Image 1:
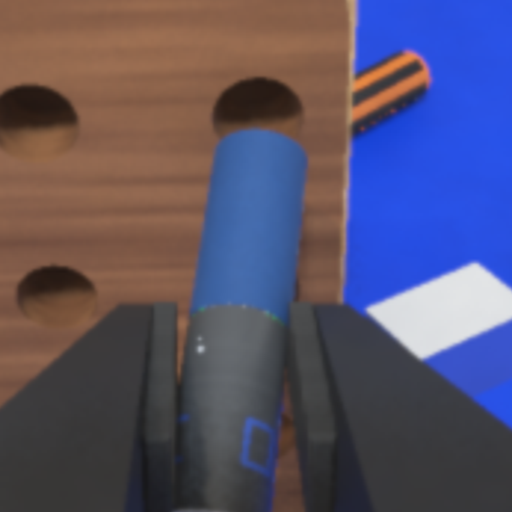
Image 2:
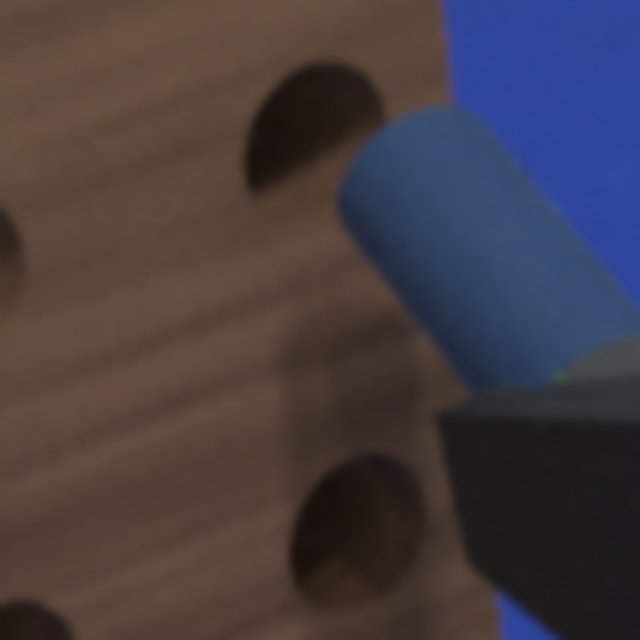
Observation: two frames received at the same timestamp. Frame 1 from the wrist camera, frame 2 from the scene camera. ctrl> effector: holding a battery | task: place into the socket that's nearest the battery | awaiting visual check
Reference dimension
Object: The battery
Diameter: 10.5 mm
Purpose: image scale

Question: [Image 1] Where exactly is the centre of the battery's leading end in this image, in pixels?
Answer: (261, 155)
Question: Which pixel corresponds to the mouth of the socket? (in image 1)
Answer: (257, 117)
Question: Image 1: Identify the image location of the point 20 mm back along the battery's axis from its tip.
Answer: (240, 310)
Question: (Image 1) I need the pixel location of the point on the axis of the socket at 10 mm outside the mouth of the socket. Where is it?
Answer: (261, 163)
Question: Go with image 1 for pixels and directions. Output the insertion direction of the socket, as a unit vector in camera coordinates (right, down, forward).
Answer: [0.00, -0.60, 0.80]
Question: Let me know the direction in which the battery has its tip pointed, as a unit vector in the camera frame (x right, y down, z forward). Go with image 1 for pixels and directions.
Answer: [0.13, -0.84, 0.53]
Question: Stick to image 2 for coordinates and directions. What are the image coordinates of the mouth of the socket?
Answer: (316, 146)
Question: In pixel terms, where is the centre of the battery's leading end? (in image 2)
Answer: (411, 173)
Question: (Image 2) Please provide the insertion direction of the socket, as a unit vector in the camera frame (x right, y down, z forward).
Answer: [-0.59, -0.26, 0.77]
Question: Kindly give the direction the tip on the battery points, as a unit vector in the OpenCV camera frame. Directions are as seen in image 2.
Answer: [-0.47, -0.60, 0.65]
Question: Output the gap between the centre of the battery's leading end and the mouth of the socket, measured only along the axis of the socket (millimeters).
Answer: 9.8
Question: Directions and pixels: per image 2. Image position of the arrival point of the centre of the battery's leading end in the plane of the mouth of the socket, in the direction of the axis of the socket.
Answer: (314, 133)
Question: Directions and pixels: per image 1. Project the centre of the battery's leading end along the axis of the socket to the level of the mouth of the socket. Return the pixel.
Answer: (257, 111)
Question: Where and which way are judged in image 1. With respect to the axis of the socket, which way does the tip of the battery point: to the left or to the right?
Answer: right
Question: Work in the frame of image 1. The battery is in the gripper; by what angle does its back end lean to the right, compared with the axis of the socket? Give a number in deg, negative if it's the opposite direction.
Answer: -9
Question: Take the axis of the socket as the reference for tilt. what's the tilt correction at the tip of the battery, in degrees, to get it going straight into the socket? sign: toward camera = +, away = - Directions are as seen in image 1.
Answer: -20°
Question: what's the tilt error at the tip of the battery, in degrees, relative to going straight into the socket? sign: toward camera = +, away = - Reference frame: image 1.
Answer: +20°
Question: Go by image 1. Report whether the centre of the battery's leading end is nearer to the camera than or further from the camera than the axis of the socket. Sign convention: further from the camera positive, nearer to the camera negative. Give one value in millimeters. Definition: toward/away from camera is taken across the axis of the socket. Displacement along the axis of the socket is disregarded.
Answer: -0.9
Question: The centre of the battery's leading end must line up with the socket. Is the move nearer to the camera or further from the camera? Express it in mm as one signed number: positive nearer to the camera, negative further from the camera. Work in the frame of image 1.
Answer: -0.9
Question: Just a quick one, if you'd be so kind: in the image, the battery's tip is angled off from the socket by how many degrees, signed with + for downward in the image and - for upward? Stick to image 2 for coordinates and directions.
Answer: -22°
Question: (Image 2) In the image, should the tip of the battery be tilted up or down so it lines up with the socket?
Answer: down
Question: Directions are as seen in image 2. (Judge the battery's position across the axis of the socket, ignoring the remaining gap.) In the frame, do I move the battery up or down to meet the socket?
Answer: down
